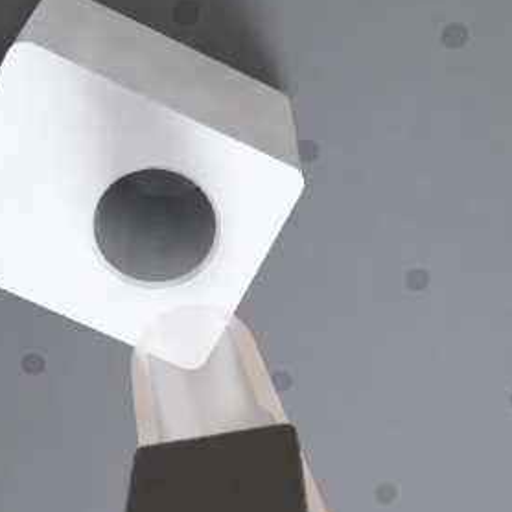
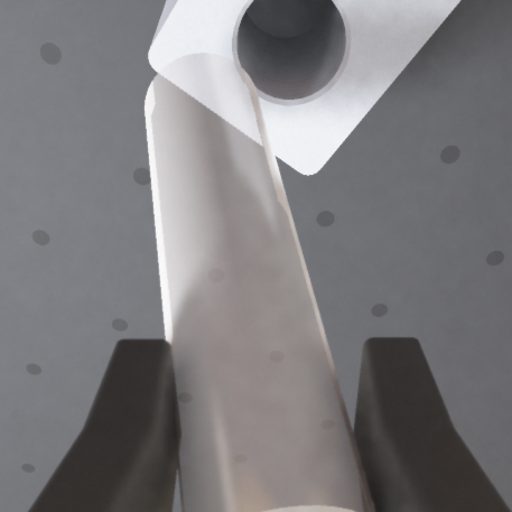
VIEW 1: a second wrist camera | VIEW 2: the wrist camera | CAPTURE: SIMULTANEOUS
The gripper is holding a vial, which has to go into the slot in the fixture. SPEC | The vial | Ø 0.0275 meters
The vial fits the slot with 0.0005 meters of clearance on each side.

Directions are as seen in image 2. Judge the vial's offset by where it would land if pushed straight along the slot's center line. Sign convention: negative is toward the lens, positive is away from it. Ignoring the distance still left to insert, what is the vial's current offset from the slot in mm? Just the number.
7.4

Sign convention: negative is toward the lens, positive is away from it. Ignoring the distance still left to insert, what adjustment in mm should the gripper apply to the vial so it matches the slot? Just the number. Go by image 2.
-7.4

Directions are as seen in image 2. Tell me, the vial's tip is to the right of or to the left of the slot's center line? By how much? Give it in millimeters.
21.7 mm left

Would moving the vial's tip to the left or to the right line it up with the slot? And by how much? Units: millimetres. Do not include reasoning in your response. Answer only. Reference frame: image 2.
21.7 mm right

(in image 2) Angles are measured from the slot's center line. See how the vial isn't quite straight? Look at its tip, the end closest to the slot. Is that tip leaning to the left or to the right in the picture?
Left

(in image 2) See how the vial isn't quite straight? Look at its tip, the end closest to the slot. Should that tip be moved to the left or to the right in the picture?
Right

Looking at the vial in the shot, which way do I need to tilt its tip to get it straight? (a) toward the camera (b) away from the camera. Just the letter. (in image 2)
b
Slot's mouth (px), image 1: [154, 228]
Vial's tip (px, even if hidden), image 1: [194, 363]
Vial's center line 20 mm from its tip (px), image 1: [203, 397]
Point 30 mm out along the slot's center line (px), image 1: [146, 286]
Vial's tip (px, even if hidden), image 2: [201, 107]
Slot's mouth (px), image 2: [291, 45]
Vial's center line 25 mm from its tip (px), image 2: [212, 166]
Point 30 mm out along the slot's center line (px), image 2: [294, 89]
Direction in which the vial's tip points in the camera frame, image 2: [-0.14, -0.77, 0.62]
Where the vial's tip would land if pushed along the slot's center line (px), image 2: [207, 71]
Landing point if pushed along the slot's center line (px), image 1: [196, 309]

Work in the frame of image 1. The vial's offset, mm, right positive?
11.4 mm

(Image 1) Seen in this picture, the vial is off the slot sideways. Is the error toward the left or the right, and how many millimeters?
Toward the right, 11.4 mm
